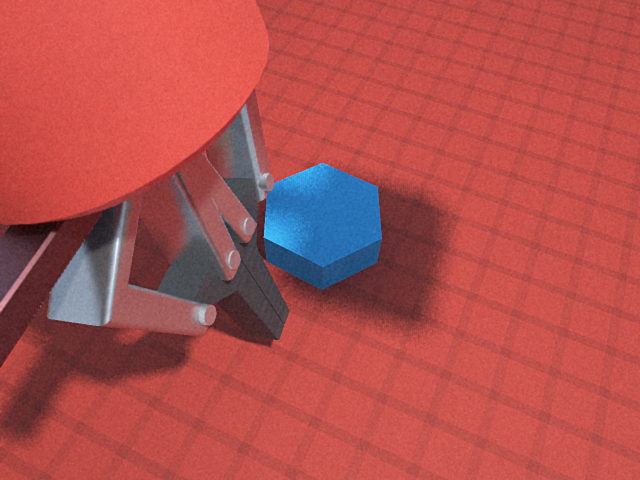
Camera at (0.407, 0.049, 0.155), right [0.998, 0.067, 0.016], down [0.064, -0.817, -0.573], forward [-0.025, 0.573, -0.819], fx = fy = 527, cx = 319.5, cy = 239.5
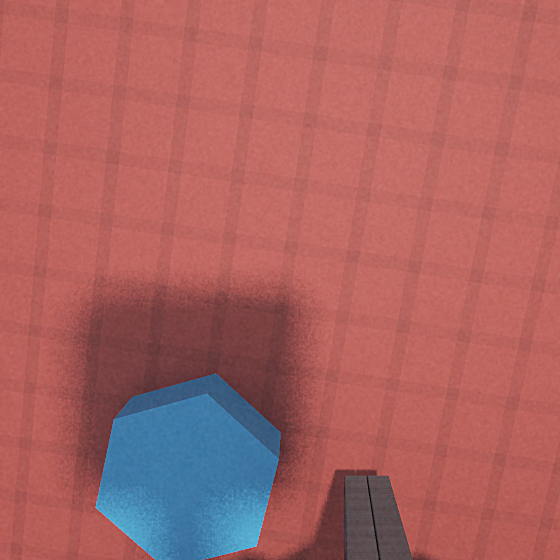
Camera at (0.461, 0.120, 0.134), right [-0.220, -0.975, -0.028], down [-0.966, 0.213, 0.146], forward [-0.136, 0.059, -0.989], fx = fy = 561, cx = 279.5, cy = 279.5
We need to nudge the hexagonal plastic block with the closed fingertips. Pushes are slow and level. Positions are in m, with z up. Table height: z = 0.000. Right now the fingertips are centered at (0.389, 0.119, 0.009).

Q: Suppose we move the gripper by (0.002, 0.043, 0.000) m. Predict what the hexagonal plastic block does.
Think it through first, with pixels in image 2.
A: The push goes from (365, 492) to (188, 519).
In image 2, it goes mostly left.
The center of mass is at (191, 468).
The push's line passes below the center of mass.
Pushing left, below the center of mass, turns it clockwise.
Answer: It slides, and turns clockwise by about 30° (seen from above).

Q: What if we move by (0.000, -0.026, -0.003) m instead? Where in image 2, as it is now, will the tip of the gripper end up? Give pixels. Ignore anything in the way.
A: (470, 465)

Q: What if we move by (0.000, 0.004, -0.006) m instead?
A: (346, 484)
